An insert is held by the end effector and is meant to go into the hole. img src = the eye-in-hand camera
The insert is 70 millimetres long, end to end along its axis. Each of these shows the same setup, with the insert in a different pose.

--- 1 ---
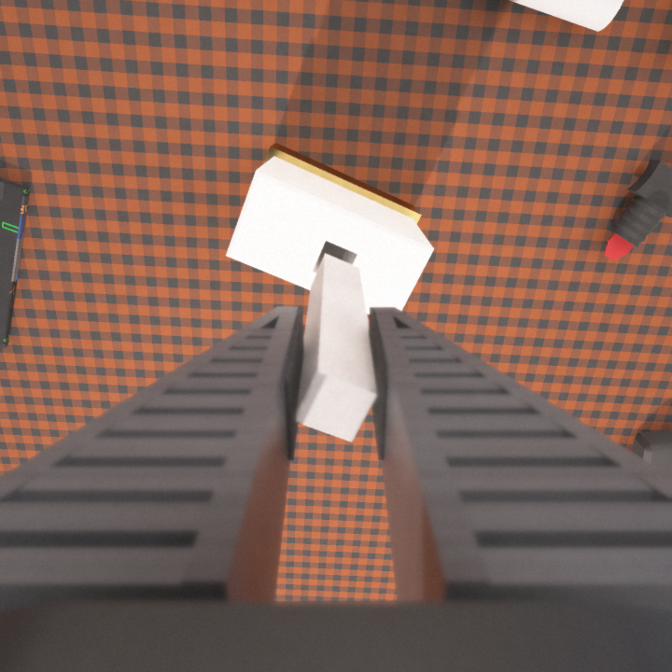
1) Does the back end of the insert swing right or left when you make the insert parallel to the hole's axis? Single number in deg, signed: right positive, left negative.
0
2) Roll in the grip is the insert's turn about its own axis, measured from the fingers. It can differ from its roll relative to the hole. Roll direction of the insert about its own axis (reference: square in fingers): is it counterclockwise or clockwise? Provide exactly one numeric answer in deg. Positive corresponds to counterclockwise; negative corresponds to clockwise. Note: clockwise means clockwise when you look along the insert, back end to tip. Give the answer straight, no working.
-24
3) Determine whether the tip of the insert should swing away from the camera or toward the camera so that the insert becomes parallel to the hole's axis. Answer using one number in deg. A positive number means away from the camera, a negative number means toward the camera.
0
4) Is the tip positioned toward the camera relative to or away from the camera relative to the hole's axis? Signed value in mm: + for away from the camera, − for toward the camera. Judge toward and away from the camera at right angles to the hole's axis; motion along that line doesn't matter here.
-0.1
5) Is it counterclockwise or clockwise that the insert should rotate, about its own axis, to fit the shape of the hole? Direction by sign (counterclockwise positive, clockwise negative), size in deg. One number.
0
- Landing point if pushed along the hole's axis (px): (334, 262)

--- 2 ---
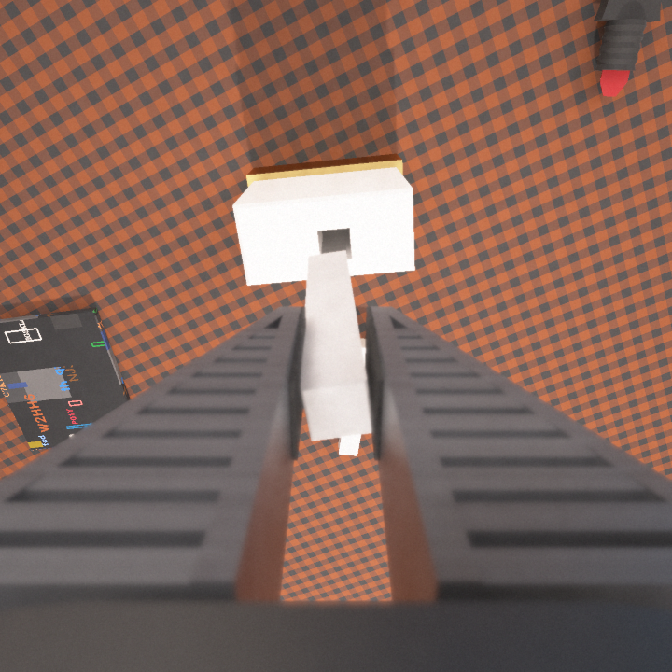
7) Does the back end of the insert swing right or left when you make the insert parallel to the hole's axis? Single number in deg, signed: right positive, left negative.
-2
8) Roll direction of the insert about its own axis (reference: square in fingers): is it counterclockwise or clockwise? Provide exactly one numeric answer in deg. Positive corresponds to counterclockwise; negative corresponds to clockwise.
8
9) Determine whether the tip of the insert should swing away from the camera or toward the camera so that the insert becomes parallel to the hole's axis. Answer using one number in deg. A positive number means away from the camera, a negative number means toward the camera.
1
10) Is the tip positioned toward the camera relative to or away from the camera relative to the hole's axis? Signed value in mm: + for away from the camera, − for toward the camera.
-0.8
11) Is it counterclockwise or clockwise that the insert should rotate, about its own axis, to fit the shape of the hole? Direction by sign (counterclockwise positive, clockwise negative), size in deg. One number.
-3
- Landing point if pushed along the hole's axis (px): (330, 242)

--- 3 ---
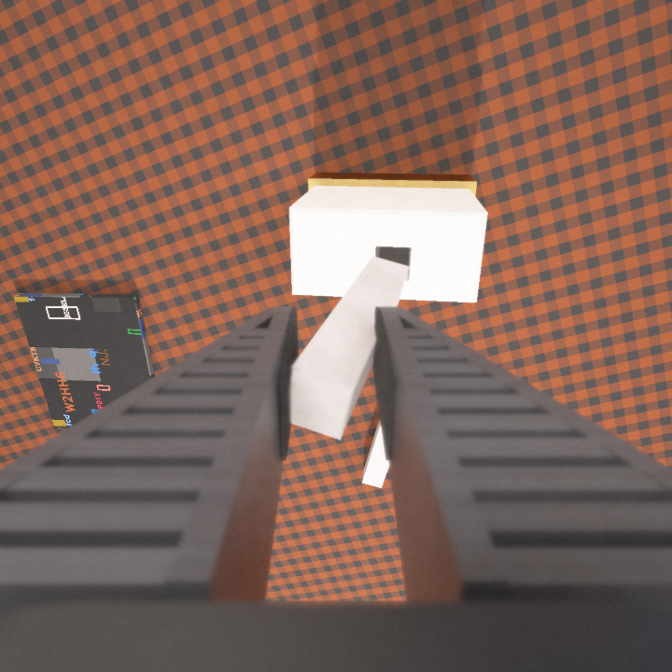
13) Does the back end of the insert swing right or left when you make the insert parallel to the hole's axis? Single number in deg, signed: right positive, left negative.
7
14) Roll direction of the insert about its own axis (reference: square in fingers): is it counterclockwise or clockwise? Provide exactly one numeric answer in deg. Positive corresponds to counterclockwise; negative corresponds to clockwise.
-12
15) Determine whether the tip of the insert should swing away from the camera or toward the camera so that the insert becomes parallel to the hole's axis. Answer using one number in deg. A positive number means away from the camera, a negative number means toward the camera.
0
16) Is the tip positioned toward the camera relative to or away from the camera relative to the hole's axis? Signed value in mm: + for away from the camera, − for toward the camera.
0.4
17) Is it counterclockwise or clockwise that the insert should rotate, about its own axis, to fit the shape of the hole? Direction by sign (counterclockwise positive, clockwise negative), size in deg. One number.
12
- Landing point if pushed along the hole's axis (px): (387, 264)

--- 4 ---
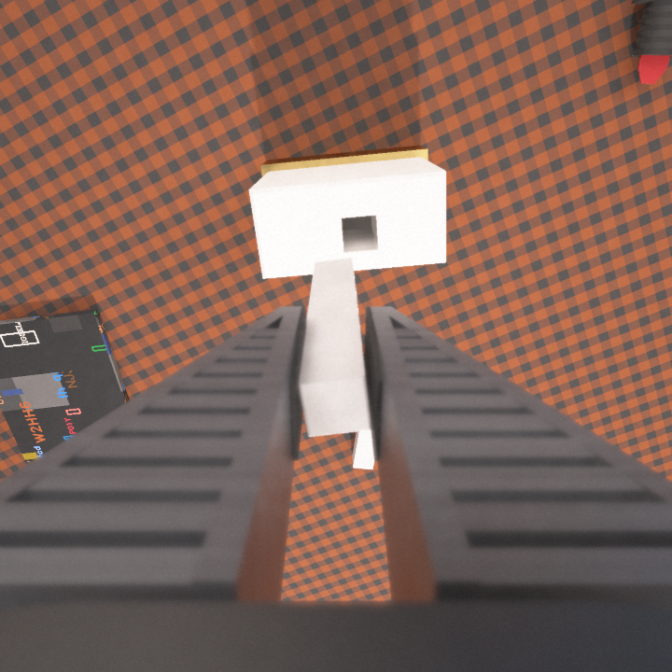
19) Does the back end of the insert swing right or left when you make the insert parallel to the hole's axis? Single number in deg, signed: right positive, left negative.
0
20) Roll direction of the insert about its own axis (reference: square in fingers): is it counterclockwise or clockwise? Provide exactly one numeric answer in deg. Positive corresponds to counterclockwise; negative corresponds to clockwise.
8
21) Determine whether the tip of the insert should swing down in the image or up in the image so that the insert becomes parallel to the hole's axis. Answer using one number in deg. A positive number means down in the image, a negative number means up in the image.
0
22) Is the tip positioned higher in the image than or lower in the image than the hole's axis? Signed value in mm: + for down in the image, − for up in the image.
8.8
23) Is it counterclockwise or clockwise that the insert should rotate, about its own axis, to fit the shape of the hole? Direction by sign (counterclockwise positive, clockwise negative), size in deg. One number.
-2
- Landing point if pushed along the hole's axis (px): (335, 261)
